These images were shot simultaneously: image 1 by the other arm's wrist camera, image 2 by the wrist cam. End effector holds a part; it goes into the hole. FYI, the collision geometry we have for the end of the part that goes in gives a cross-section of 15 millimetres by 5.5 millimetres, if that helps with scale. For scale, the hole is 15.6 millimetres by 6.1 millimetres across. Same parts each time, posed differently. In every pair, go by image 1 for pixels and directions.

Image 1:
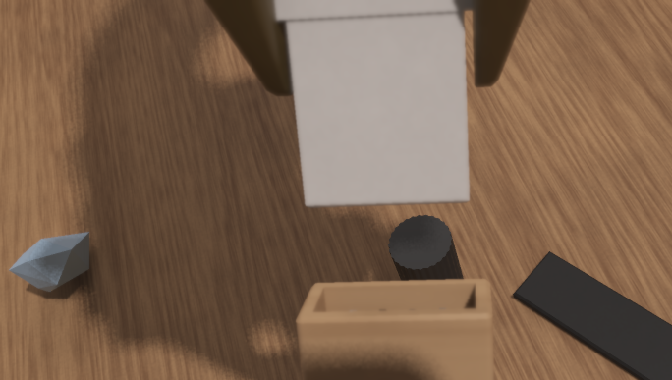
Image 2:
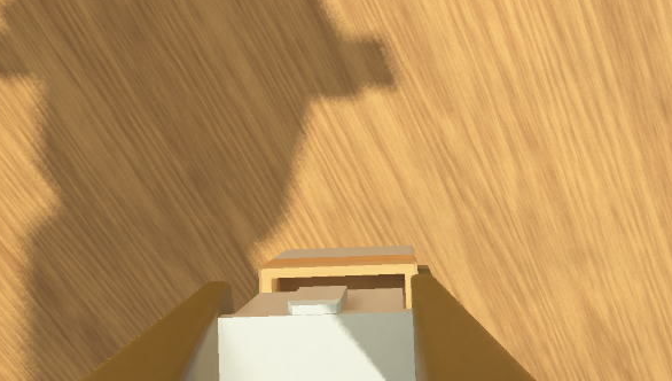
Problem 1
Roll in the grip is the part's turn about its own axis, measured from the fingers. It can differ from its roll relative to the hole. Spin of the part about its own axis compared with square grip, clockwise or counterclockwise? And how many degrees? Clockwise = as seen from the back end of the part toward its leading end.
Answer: 0°
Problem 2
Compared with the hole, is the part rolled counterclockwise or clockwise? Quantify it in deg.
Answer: 0°
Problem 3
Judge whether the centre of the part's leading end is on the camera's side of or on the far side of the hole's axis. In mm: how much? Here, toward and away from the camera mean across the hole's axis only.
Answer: 0.0 mm
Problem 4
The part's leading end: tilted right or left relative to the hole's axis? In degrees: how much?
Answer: 0°
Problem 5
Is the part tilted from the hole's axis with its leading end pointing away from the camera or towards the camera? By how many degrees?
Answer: 0°
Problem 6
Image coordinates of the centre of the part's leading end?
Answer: (389, 197)
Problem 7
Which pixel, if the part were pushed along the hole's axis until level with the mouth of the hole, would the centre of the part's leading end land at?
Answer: (396, 297)

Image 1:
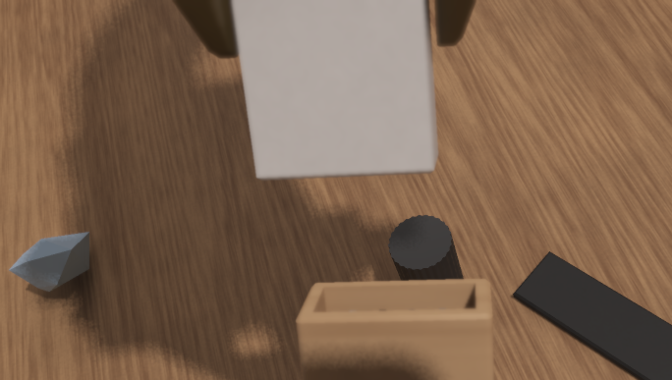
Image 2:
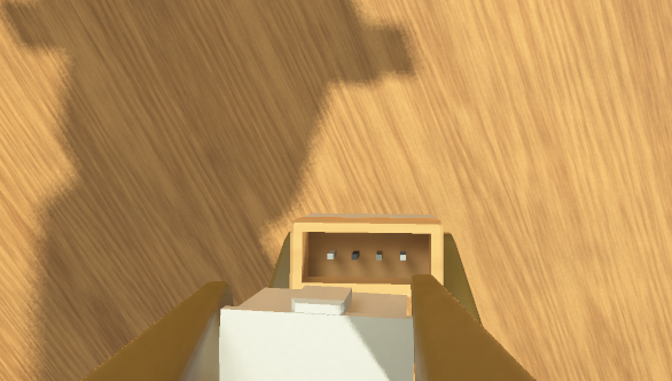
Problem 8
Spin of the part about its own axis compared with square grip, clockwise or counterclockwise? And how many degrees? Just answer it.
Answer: Clockwise, 5°
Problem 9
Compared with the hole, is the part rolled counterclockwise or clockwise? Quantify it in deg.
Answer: Clockwise, 2°
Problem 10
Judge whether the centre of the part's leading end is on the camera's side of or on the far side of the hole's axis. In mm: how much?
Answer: Camera's side, 4.6 mm
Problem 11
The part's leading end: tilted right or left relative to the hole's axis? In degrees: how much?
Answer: Right, 1°
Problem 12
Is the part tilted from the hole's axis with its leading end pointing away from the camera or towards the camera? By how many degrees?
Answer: 0°
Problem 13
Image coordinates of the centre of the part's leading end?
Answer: (350, 169)
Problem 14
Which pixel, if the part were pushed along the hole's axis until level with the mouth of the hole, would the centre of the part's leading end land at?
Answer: (363, 320)

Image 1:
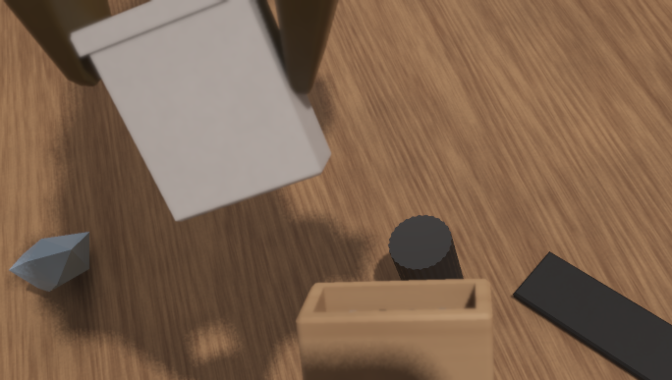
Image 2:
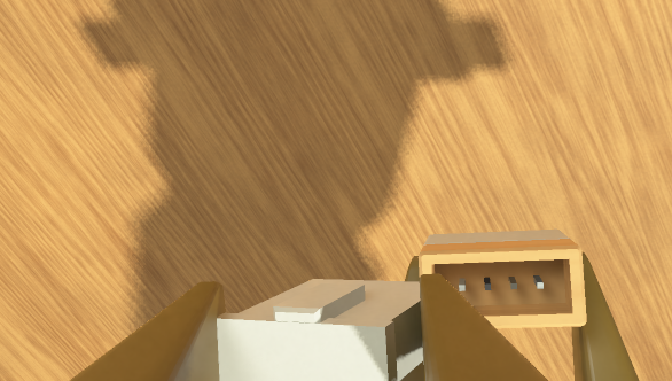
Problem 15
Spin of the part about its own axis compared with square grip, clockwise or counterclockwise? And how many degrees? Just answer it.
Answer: Counterclockwise, 1°
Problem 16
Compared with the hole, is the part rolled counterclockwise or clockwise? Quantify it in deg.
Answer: Clockwise, 1°
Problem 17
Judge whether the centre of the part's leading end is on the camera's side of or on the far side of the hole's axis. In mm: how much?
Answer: Far side, 2.8 mm
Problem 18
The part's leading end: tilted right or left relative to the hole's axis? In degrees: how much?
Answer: Right, 17°
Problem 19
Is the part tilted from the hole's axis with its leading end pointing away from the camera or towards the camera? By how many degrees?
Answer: 0°
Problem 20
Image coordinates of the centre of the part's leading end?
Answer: (256, 189)
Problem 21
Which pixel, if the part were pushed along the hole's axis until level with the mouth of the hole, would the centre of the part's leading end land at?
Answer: (270, 299)
